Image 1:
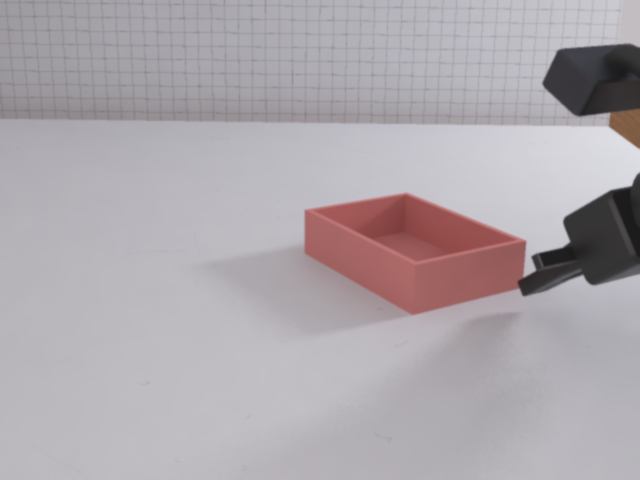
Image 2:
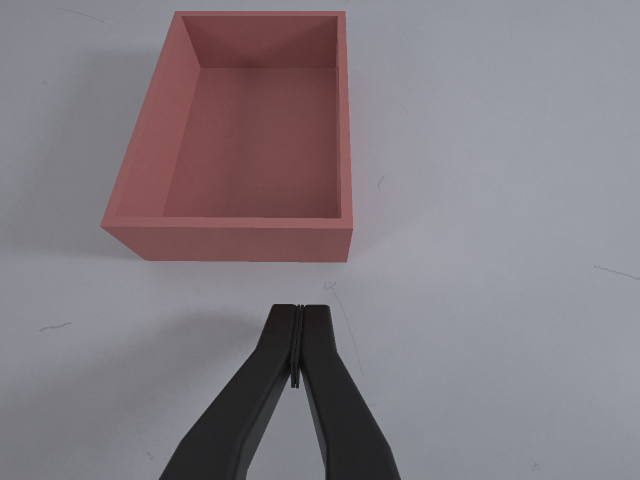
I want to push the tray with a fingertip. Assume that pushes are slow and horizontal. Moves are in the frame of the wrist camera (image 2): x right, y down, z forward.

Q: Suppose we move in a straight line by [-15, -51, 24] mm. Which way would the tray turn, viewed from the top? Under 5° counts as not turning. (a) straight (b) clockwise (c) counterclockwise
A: a

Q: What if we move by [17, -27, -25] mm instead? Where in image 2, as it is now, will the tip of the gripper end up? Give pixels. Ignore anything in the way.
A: [356, 241]

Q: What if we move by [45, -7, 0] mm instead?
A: [424, 296]

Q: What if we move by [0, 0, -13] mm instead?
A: [298, 325]

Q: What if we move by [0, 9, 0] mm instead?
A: [300, 340]
